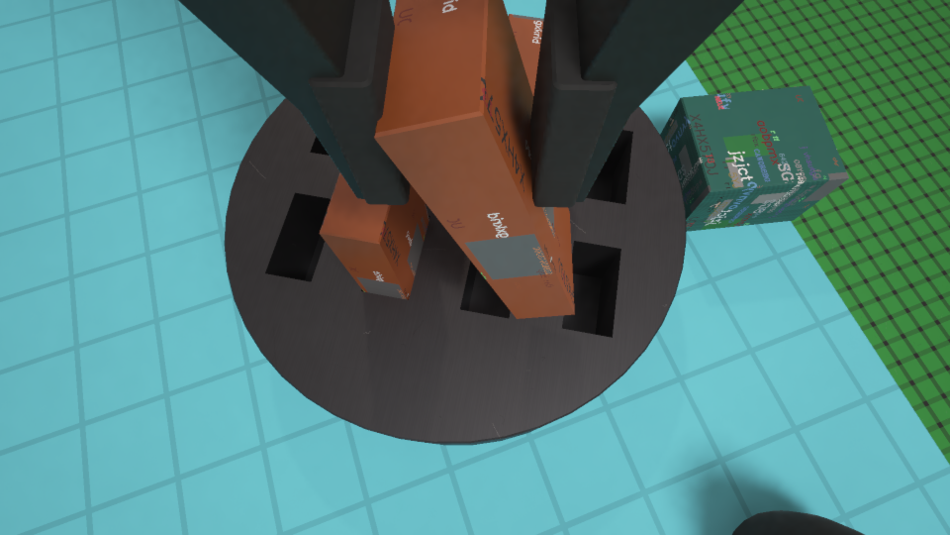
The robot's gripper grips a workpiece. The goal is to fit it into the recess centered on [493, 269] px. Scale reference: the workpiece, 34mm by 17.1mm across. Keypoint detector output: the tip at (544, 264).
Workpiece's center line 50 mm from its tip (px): (497, 169)
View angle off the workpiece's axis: 28°
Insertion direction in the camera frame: [0.00, 0.35, 0.94]
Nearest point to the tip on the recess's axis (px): (494, 233)
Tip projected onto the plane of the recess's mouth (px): (534, 295)

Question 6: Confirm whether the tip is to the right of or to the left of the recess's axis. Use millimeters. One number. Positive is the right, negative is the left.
+16.8

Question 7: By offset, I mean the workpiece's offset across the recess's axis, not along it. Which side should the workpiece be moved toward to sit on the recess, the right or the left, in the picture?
left

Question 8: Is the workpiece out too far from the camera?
No

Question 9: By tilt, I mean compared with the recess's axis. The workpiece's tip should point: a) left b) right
a

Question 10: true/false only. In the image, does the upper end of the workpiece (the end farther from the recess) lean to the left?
true

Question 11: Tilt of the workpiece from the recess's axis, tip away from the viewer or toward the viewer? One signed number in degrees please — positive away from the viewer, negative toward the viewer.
-2

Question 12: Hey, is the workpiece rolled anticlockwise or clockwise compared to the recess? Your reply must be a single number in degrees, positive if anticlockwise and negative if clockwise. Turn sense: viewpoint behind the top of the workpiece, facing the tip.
+10

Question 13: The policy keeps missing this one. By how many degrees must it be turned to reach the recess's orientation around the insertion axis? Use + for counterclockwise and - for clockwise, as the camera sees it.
-10°
